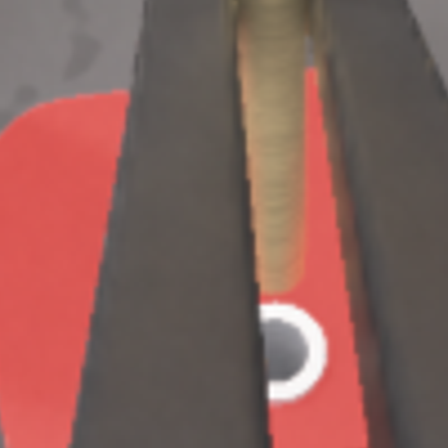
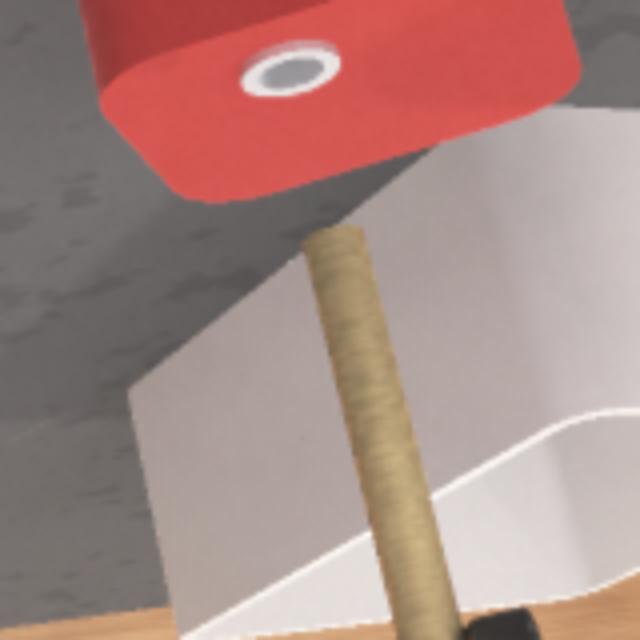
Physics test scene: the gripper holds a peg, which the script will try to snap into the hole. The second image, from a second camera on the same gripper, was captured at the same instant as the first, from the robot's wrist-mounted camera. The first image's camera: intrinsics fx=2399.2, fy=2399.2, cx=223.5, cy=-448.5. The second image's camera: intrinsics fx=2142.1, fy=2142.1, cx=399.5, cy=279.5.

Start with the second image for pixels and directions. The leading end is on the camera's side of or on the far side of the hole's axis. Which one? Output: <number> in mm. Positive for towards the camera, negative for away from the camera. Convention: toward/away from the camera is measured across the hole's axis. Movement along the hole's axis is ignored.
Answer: 0
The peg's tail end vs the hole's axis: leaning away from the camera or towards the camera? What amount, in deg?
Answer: 0°
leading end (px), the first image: [272, 264]
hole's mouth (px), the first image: [275, 350]
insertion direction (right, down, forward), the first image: [0.02, 0.70, 0.71]
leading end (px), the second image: [332, 237]
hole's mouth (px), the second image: [291, 73]
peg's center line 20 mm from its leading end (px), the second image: [382, 439]
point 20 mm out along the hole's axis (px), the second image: [338, 264]
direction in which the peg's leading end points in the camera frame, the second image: [-0.23, -0.92, 0.31]
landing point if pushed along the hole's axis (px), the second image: [292, 72]
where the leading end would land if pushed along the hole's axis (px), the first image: [273, 353]
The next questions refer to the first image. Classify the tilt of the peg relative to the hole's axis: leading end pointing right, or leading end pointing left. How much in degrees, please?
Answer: 0°
